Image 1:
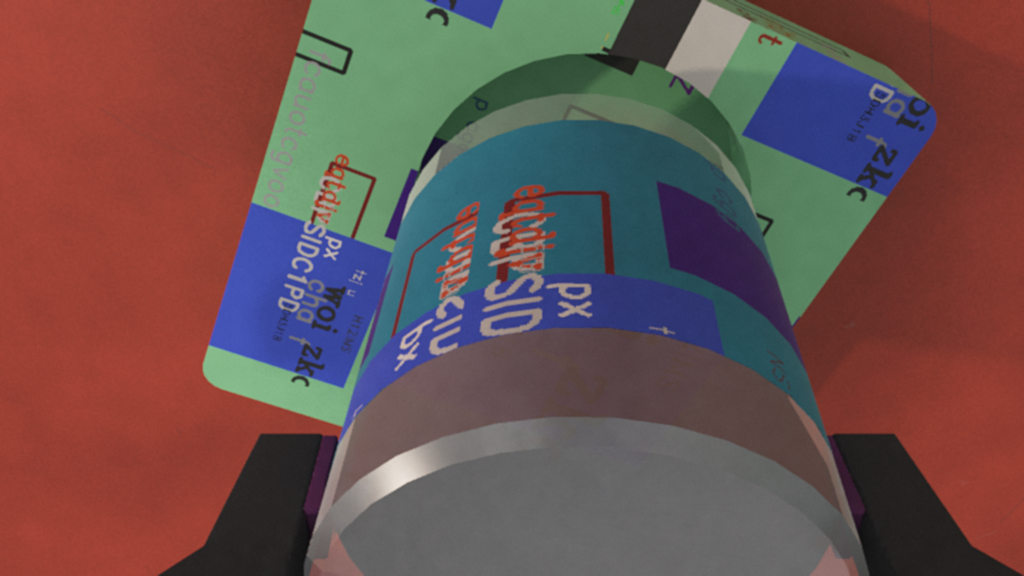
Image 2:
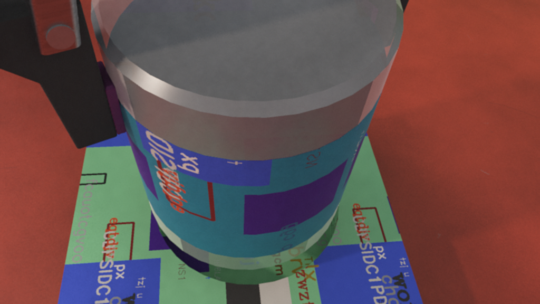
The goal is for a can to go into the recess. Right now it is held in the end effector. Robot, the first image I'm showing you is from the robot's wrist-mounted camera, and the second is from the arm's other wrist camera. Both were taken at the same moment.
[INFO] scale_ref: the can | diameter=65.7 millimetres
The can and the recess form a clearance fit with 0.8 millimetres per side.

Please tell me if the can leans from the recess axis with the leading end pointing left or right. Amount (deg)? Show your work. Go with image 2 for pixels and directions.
Leading end at (245, 180)
50 mm back along its center line: (248, 80)
If it were straight, that would be at (249, 67)
The difference has a component of 1.0 px left
At about 3.82 px/mm, that's 1.0 / 3.82 = 0.3 mm
Its back end leans asin(0.3 / 50) = 0° that way
So: 0°
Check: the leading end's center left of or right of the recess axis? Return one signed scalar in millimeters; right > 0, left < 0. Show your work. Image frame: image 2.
Leading end at (245, 180), recess at (248, 198)
Gap along the axis ≈ 12.4 mm
Pushed straight in, it lands at (244, 200)
Its miss has a component of 3.6 px left
Scale that way ≈ 2.72 px/mm
Offset = 3.6 / 2.72 = 1.3 mm
So: -1.3
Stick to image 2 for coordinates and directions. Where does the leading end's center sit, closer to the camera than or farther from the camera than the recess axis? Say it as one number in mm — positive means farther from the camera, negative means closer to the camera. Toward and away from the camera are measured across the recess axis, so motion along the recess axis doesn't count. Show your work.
Image 2: leading end at (245, 180), recess at (248, 198)
Image 1: leading end at (576, 252), recess at (581, 220)
Let g be the gap along the axis, d the offset away from image 2's camera, and s the offset to the right in image 2
s ≈ -1.3 mm
In image 2 it looks 6.1 mm out along the axis: 0.56 g + 0.83 d + 0.01 s = 6.1
In image 1 it looks 5.9 mm out along the axis: 0.47 g - 0.68 d + 0.56 s = 5.9
Solving: g = 12.5 mm, d = -1.1 mm
So: -1.1
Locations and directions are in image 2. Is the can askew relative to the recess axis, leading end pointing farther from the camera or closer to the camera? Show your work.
If it were straight, the can would be seen about 37° from end-on
It's seen about 31° from end-on
Its back end leans 37 - 31 = 6° closer to the camera, so its leading end points farther from the camera
So: farther
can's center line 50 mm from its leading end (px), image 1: (578, 452)
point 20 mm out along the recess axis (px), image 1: (588, 272)
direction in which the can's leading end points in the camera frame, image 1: [0.05, -0.60, 0.80]
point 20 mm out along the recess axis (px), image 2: (249, 164)
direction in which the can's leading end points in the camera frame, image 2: [-0.06, 0.57, 0.82]
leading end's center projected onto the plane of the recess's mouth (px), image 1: (572, 221)
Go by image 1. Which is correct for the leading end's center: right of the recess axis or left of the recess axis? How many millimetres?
left, 1.7 mm
